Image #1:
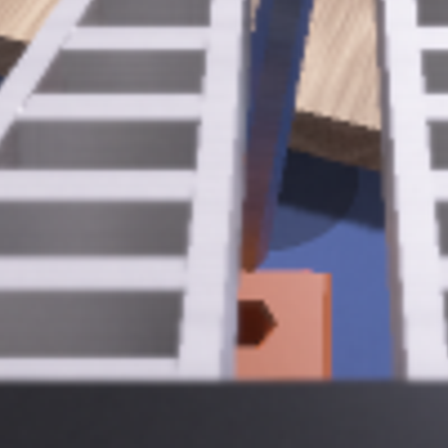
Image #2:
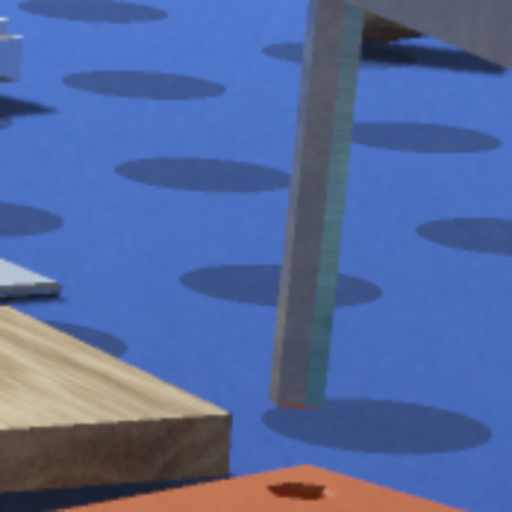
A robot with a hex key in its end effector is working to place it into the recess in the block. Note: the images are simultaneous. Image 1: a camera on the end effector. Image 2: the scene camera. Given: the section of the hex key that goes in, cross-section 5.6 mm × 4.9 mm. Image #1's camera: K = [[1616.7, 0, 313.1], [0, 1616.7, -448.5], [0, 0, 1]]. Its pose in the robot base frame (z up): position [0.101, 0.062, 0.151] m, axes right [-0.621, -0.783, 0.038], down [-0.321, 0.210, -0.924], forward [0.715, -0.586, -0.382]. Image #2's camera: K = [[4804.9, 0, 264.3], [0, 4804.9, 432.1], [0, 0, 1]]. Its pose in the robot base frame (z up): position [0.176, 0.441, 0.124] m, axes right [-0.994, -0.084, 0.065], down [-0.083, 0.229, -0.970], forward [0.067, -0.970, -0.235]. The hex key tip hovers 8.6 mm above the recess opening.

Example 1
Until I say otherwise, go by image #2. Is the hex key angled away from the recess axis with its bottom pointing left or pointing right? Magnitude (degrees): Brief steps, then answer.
Bottom at [295, 405]
30 mm back along its center line: [326, 100]
If it were straight, that would be at [316, 103]
The difference has a component of 10.1 px right
At about 10.32 px/mm, that's 10.1 / 10.32 = 1.0 mm
Its top leans asin(1.0 / 30) = 2° that way, so its bottom points left
Answer: 2° left

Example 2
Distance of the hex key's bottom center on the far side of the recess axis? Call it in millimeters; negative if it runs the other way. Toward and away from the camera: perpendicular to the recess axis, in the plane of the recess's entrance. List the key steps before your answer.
Image #2: bottom at [295, 405], recess at [301, 491]
Image #1: bottom at [240, 256], recess at [244, 323]
Let g be the gap along the axis, d the offset away from image #2's camera, and s the offset to the right in image #2
s ≈ -1.1 mm
In image #2 it looks 8.3 mm out along the axis: 0.97 g + 0.25 d = 8.3
In image #1 it looks -0.7 mm across the axis (right is positive): 0.75 d + 0.66 s = -0.7
Solving: g = 8.5 mm, d = 0.0 mm
Answer: 0.0

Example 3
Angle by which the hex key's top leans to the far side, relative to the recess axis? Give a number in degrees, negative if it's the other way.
7

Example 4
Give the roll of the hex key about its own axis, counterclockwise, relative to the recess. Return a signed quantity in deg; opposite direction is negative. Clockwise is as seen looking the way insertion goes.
1

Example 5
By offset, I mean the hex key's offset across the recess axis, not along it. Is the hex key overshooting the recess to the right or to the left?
left

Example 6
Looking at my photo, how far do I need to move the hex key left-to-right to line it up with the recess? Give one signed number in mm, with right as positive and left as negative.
+1.1 mm
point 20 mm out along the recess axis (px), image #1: [249, 179]
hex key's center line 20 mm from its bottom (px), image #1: [268, 101]
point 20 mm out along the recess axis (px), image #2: [314, 292]
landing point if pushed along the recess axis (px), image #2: [290, 490]
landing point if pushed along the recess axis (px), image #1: [238, 316]
